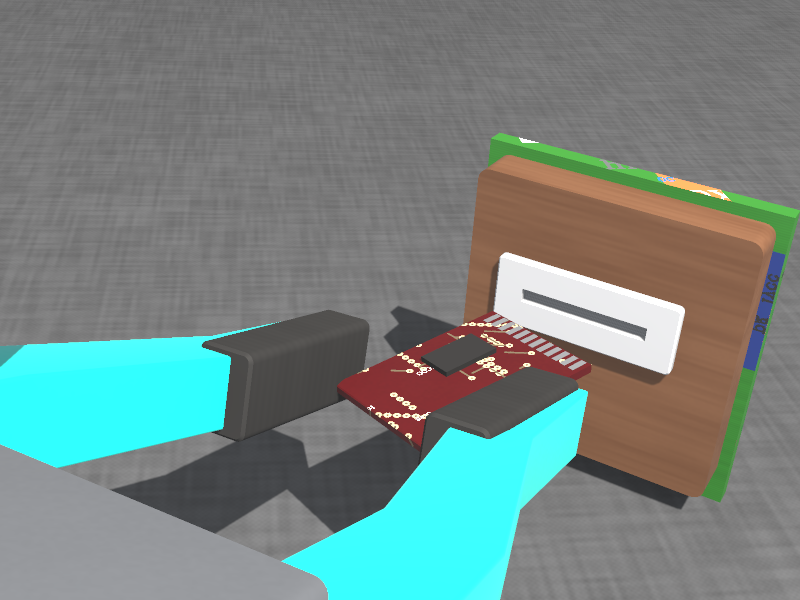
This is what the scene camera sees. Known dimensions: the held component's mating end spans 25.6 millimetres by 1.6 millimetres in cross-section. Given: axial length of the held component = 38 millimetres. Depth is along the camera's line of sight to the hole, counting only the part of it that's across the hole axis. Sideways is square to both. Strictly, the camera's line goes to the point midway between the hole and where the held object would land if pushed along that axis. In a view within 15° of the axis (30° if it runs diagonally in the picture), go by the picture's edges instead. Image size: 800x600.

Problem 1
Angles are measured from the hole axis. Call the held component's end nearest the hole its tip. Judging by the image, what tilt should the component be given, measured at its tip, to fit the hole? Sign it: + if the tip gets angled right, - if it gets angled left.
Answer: -16°
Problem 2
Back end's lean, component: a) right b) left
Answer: b
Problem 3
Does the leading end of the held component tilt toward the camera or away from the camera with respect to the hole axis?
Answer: toward
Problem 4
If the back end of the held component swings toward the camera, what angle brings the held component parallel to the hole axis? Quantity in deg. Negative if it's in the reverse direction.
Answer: 14
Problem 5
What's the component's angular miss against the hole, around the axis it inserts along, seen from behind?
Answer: 4 degrees counterclockwise
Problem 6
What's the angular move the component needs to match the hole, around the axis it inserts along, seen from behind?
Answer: 4 degrees clockwise
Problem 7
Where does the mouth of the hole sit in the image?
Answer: (582, 314)
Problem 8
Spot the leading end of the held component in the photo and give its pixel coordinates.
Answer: (540, 339)
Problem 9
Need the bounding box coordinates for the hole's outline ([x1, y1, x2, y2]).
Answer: [520, 288, 647, 341]
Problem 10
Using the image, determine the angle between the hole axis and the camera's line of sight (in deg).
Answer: 34 deg
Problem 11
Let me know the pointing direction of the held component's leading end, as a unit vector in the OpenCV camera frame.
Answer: [0.78, -0.33, 0.53]
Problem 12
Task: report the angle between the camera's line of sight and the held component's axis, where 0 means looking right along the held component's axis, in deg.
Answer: 52 deg
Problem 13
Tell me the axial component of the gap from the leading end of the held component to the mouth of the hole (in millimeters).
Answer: 21 mm
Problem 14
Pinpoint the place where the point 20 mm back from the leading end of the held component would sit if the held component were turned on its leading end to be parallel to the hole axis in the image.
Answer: (493, 389)
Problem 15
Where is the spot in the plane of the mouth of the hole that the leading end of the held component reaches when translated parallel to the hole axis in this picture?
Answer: (582, 295)
